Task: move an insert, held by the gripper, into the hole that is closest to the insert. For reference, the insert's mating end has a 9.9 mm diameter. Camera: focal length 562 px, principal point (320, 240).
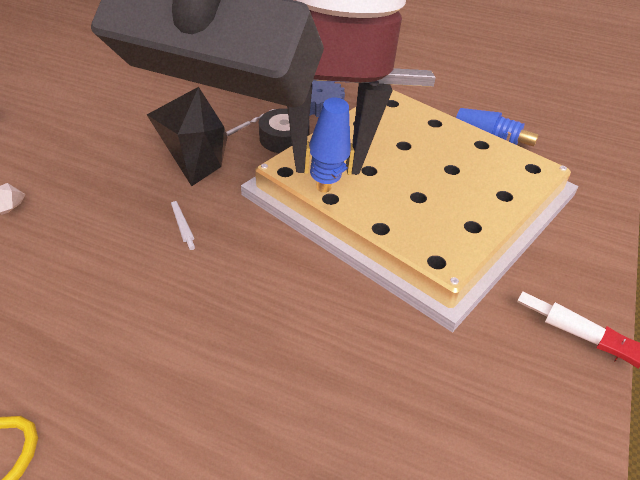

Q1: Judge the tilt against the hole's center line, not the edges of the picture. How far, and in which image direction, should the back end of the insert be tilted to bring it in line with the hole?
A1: 4° to the left
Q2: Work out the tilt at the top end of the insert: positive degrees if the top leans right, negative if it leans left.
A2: +4°
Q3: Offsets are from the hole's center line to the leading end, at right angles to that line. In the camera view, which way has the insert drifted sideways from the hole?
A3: To the left
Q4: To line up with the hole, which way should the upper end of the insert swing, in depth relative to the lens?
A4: Away from the lens
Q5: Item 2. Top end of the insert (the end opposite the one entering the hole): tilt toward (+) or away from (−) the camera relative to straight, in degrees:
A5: 6°
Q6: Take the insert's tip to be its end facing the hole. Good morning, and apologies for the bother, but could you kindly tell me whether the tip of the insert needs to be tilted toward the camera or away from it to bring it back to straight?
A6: Toward
